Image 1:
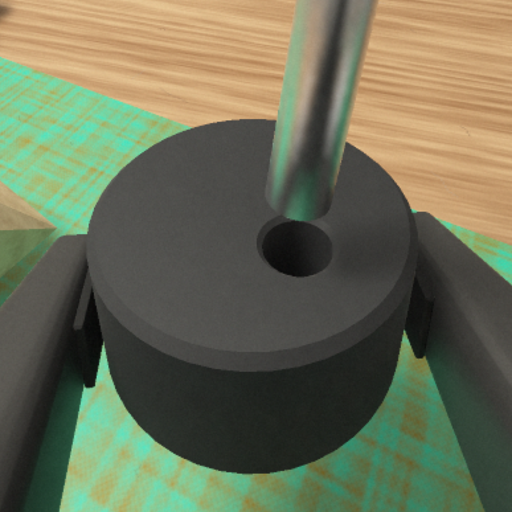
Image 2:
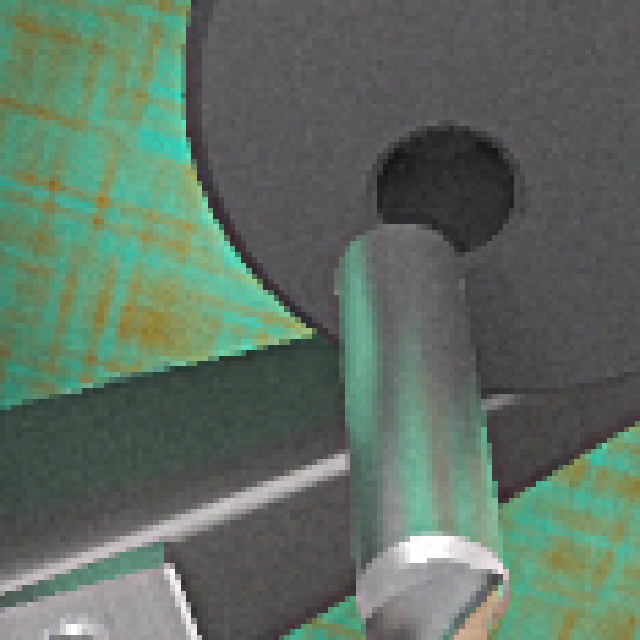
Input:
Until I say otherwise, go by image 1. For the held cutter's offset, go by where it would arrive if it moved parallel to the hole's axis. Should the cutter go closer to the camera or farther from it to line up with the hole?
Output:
Farther

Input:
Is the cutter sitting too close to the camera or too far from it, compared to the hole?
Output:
Too close

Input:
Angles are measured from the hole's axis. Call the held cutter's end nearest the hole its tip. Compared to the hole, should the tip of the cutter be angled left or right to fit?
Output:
Right.

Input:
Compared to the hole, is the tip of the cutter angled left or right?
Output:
Left.

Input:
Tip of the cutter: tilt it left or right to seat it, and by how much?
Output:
Right by 6°
